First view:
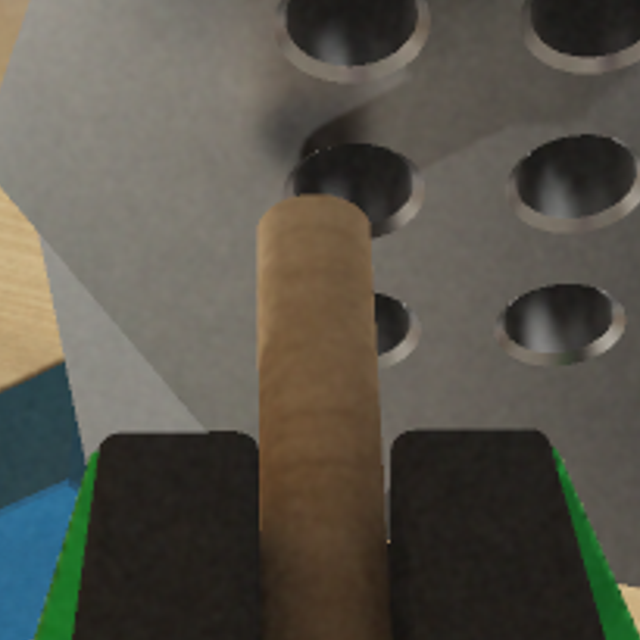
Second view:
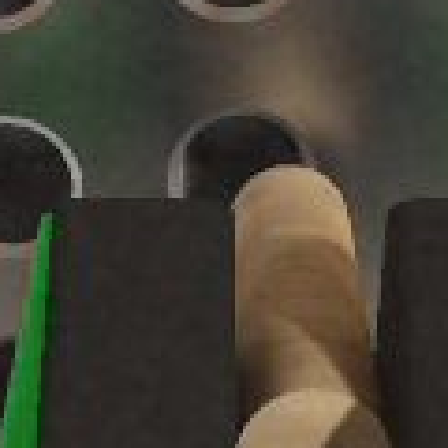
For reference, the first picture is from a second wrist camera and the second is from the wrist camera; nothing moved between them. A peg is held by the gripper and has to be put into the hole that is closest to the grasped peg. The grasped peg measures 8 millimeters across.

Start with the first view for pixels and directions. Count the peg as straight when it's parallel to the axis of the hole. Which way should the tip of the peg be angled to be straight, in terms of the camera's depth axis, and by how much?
Away from the camera, 3°
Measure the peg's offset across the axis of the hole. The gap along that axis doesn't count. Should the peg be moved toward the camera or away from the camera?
away from the camera
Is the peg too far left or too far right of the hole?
left
